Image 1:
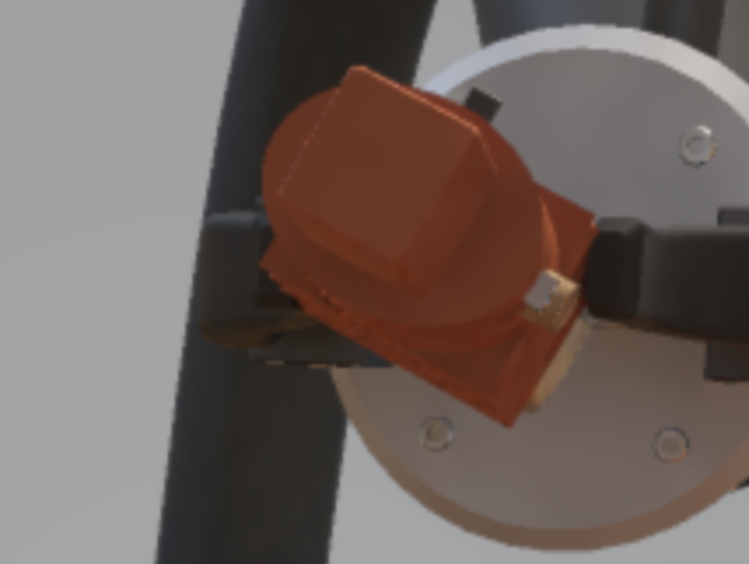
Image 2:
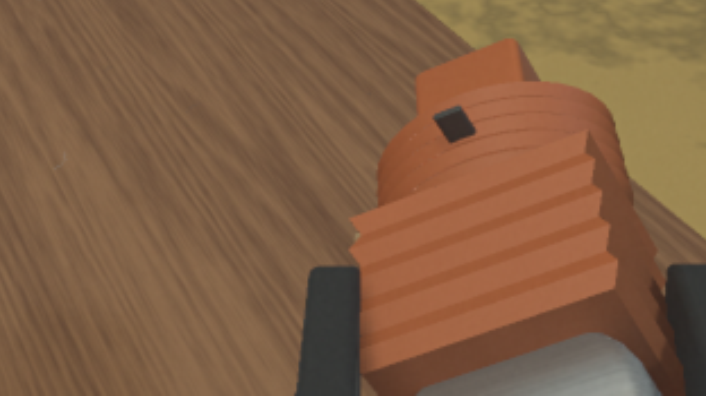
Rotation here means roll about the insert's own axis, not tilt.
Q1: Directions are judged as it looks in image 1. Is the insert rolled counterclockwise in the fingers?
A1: No
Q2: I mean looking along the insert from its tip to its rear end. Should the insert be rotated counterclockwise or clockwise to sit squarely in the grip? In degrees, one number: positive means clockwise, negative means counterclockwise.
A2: -26
